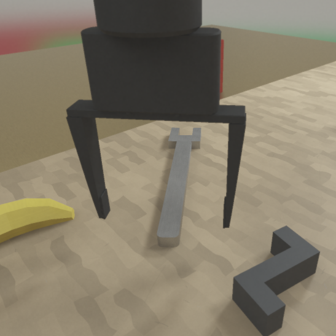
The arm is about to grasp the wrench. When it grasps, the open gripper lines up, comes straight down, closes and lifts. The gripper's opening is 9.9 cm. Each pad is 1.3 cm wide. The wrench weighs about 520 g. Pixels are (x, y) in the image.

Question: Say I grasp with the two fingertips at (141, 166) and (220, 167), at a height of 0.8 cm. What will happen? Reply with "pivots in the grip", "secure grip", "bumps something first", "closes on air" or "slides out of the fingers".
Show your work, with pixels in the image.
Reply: Way in: clear.
The fingers overlap it by 0.4 cm from their tips.
Width at the pads: 1.9 cm
Once gripped, the pads press on it head-on.
Weight: about 520 g
Center of mass: (180, 168), 0.0 cm horizontally from the middle of where it's gripped
The pads can hold that.
Answer: secure grip
